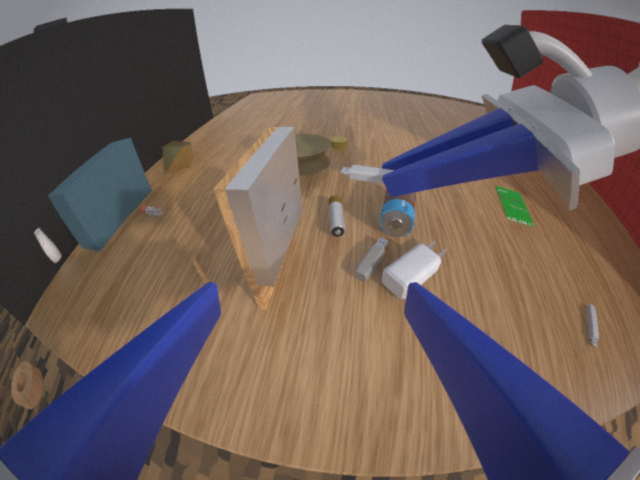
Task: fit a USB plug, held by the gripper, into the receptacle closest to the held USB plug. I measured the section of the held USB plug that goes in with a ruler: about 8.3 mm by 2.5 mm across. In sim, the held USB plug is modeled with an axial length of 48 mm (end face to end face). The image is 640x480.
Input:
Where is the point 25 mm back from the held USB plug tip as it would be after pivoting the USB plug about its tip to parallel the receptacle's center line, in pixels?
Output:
(376, 173)
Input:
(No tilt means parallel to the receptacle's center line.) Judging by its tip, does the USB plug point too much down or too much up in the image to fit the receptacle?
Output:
up
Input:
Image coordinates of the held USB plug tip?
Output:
(342, 170)
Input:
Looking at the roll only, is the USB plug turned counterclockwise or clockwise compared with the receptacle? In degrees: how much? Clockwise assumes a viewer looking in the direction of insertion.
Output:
Can't tell exactly from this view: somewhere between 10 deg clockwise and 32 deg counterclockwise. I'd look again from closer, or from another side.
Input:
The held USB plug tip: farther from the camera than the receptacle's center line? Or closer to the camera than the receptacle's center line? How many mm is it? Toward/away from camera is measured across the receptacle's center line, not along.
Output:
Hard to tell from this view: somewhere between 7.0 mm closer and 6.0 mm farther. I'd look again from closer, or from another side.
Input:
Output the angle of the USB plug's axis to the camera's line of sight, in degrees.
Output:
72 deg
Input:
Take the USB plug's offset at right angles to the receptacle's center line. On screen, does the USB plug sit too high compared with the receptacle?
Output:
Yes
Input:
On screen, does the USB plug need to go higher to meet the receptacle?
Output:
No
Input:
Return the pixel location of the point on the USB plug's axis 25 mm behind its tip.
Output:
(375, 175)
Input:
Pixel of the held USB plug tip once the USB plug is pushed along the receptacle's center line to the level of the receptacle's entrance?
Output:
(295, 168)
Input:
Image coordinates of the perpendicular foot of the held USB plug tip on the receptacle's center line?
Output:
(341, 183)
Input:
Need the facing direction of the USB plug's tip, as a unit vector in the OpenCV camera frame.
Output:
[-0.90, -0.21, 0.37]
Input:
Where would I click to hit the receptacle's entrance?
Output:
(295, 181)
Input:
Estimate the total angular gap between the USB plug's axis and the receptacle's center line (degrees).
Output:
14 deg
